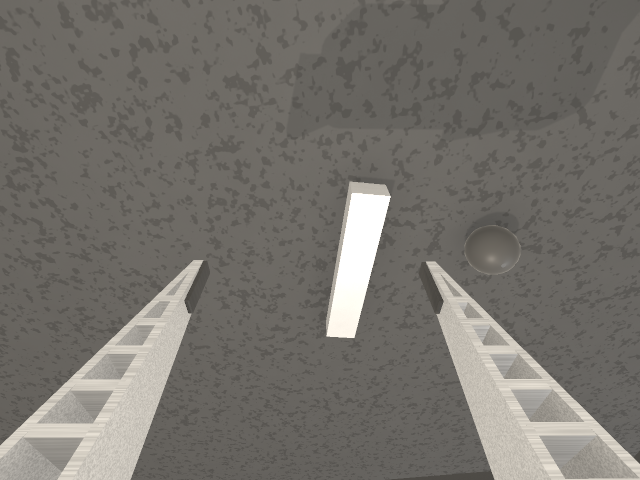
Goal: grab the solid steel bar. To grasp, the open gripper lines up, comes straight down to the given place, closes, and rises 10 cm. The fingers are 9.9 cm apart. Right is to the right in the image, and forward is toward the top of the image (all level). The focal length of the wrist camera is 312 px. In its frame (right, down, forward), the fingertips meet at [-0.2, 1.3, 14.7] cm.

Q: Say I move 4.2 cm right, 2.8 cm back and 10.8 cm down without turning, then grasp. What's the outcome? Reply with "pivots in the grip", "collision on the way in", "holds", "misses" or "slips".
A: pivots in the grip
